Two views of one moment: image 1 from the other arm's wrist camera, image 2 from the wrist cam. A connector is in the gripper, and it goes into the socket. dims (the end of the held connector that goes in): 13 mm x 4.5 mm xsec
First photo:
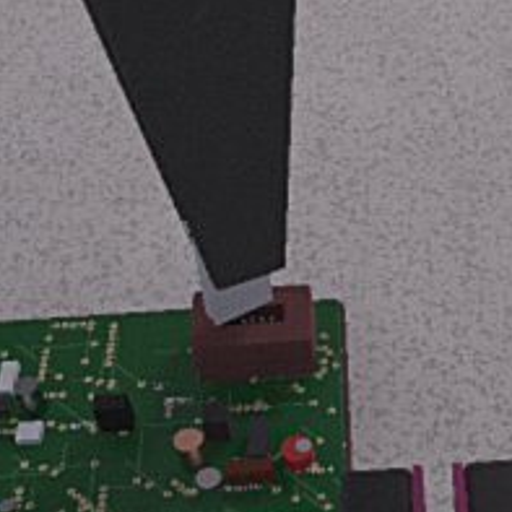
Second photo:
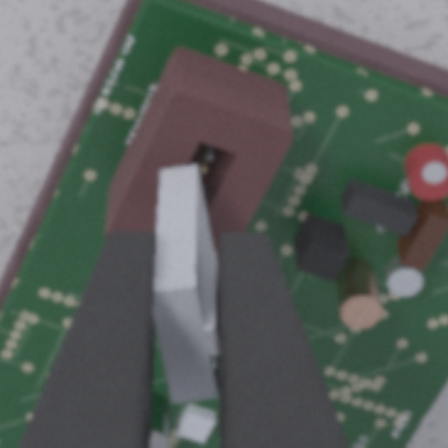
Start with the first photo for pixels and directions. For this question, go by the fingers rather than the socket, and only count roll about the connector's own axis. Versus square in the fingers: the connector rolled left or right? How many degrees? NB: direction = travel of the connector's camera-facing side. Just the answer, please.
Right, 10°

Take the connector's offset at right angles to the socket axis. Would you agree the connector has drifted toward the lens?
No

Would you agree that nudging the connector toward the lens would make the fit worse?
No

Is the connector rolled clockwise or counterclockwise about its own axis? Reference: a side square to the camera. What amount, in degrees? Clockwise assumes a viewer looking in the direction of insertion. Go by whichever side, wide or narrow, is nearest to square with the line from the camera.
Counterclockwise, 24°

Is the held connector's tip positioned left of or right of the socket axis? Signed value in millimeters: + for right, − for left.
-1.9

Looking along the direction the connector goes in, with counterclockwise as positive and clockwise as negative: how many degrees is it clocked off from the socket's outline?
32°

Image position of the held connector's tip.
(240, 307)

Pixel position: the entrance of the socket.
(251, 314)

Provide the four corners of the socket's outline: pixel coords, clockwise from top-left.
(218, 308), (284, 304), (284, 321), (217, 326)

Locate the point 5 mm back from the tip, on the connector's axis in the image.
(237, 289)

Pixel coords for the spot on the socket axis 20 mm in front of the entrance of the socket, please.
(235, 244)

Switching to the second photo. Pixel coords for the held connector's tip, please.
(187, 211)

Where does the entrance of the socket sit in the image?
(197, 189)

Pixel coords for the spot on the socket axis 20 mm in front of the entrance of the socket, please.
(198, 299)

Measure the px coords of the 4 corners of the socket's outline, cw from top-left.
(199, 141), (236, 154), (194, 236), (158, 224)

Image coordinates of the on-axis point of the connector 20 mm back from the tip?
(184, 316)

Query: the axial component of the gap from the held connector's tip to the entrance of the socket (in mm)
2.1 mm

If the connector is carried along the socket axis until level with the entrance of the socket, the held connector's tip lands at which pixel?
(188, 200)

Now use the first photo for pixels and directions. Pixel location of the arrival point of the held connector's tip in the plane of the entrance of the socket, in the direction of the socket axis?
(241, 314)
